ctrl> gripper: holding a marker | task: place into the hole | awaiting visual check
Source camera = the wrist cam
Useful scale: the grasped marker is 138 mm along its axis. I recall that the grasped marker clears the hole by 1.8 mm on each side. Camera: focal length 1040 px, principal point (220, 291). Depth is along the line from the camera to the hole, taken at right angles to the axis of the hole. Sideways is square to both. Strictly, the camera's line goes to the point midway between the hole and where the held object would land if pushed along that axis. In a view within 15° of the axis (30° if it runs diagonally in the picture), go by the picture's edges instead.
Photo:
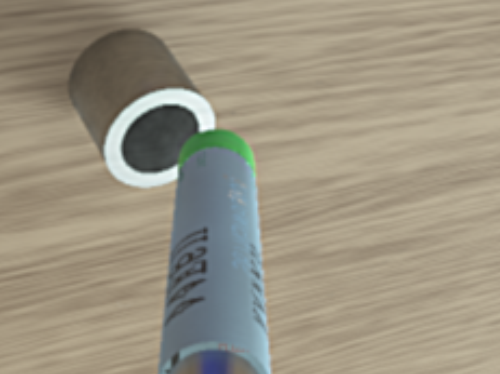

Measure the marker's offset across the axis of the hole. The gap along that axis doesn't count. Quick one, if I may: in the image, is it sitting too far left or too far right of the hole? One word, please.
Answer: right
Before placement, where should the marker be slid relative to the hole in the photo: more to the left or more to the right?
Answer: It should be slid more to the left.
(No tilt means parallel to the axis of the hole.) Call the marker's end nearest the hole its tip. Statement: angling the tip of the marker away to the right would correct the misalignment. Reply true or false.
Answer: false
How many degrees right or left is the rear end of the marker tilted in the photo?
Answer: 13° left.
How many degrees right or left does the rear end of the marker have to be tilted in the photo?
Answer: 13° right.
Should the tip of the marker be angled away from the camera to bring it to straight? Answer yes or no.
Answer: no
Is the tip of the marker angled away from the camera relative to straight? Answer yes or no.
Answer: yes
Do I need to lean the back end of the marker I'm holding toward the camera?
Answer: No.
